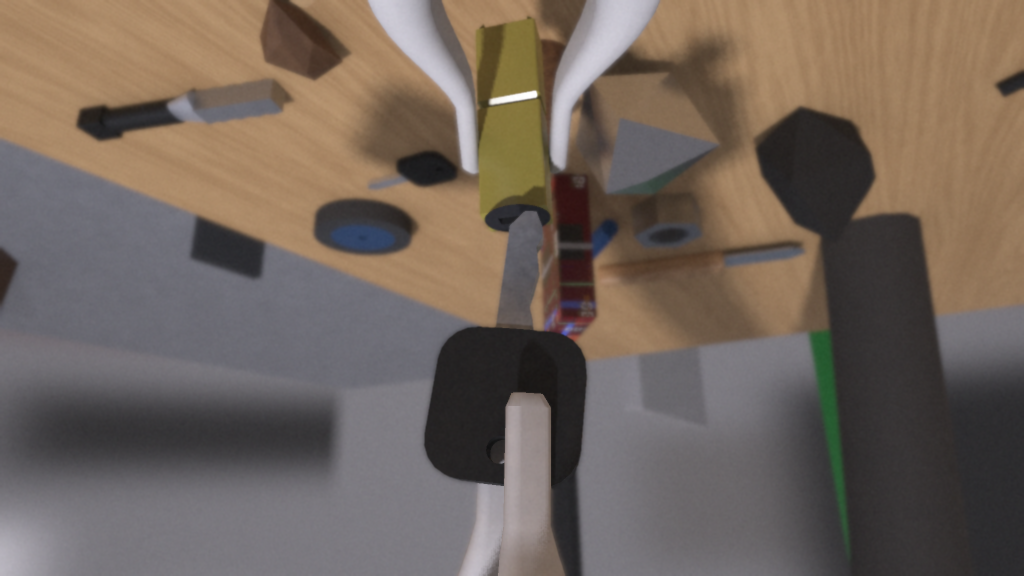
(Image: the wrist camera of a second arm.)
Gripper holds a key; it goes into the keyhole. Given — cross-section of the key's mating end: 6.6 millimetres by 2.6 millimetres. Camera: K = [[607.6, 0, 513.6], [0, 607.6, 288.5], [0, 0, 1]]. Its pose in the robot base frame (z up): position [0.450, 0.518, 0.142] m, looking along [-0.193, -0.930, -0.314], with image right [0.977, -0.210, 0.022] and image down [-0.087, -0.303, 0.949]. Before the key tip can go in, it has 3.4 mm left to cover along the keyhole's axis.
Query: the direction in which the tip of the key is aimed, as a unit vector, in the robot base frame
[0.12, -0.11, -0.99]
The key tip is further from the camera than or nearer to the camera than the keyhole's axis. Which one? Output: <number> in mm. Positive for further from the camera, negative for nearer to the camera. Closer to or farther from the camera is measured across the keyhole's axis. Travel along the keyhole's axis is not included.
-9
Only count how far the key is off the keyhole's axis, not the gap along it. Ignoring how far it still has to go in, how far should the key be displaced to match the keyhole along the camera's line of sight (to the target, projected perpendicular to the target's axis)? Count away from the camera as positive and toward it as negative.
+9 mm
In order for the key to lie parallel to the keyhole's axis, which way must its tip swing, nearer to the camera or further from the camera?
Nearer
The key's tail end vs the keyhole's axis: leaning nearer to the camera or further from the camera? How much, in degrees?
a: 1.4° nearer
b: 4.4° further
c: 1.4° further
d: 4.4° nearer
d
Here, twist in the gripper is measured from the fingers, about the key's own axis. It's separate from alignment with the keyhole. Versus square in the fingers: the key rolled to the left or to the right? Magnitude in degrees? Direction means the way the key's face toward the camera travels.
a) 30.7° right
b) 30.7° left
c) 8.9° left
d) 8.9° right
b
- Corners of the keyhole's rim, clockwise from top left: (498, 218), (533, 213), (536, 219), (501, 224)
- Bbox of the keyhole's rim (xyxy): [498, 213, 536, 224]
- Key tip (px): (531, 214)
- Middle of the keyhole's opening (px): (517, 219)
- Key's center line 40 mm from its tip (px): (501, 447)
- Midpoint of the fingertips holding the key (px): (513, 397)
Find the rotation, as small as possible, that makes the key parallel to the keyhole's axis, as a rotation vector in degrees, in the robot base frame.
[6, 8, 0]
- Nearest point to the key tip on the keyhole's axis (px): (518, 235)
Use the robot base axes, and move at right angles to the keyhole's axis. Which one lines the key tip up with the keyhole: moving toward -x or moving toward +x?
-x
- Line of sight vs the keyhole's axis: 64.8°
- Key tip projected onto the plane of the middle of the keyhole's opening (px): (530, 197)
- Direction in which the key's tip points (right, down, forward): [0.12, -0.92, 0.38]
